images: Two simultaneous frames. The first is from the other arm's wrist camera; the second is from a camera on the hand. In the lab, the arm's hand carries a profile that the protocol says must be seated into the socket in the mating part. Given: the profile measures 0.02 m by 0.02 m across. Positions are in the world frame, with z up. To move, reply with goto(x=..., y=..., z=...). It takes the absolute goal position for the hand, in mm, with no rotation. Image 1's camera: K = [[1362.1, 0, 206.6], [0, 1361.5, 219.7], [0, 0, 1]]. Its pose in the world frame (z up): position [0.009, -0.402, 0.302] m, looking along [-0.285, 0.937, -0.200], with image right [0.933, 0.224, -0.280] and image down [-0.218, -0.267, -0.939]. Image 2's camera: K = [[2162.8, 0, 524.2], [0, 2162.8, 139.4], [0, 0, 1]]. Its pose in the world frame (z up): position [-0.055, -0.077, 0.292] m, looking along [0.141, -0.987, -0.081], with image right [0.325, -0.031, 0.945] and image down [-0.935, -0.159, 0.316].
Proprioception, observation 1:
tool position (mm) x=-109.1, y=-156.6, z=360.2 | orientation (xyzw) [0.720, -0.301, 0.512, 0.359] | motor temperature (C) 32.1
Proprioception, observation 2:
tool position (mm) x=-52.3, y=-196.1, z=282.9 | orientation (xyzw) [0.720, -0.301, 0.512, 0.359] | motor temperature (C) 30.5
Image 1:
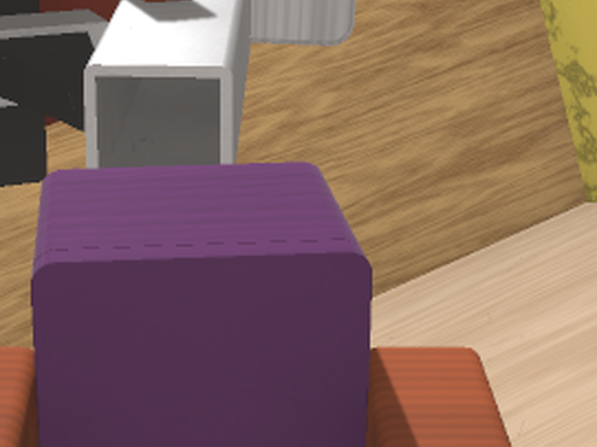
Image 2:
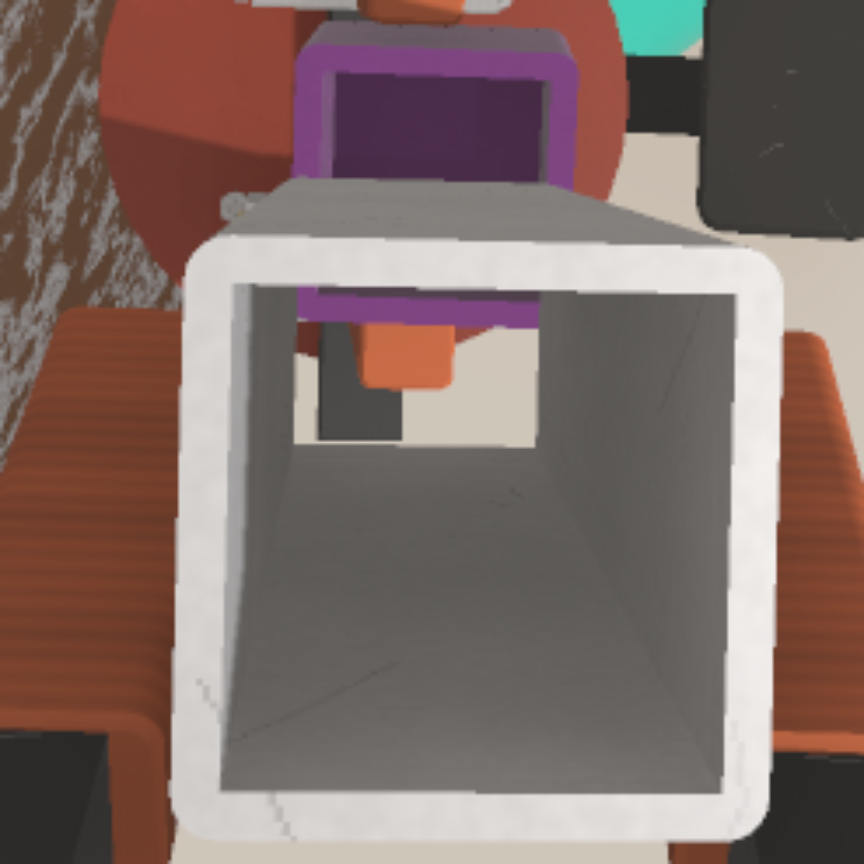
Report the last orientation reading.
[0.720, -0.301, 0.512, 0.359]
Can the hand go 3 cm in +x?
goto(x=-22.3, y=-196.1, z=282.9)
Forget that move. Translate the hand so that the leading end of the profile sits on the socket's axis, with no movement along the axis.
goto(x=-52.4, y=-196.1, z=282.9)
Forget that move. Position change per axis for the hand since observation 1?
x=56.8, y=-39.5, z=-77.3
